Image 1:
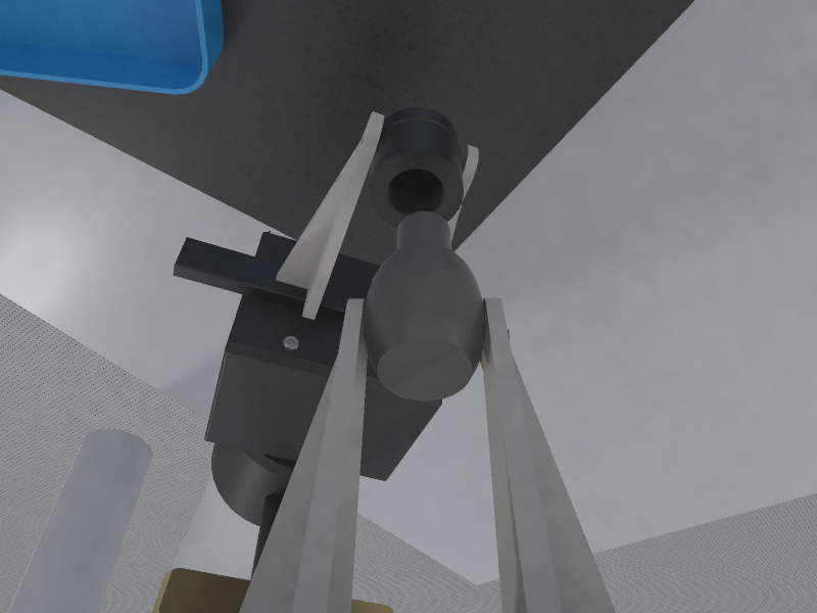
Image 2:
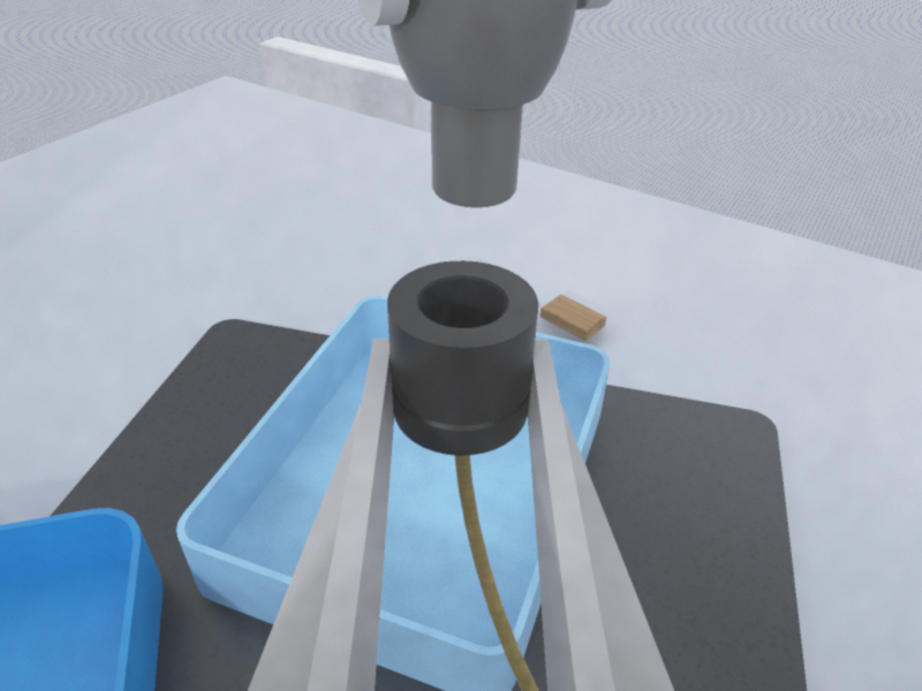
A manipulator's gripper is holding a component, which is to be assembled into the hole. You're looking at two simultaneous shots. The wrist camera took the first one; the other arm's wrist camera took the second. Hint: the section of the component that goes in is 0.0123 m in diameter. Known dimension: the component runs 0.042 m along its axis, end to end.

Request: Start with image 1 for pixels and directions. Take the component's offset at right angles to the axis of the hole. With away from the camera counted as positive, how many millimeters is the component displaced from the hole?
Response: -1.6 mm

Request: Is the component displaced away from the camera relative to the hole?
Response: No
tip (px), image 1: (423, 232)
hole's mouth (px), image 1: (416, 193)
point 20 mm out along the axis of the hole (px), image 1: (415, 242)
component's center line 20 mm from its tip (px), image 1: (424, 290)
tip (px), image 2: (474, 188)
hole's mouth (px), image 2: (462, 300)
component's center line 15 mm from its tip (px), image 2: (477, 84)
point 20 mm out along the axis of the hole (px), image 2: (465, 183)
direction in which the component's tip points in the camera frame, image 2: [-0.02, 0.78, 0.62]
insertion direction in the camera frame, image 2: [-0.02, 0.78, 0.62]
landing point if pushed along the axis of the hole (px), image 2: (470, 292)
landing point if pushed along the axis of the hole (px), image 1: (423, 188)

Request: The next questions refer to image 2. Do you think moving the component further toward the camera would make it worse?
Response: No

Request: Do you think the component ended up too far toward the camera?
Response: No
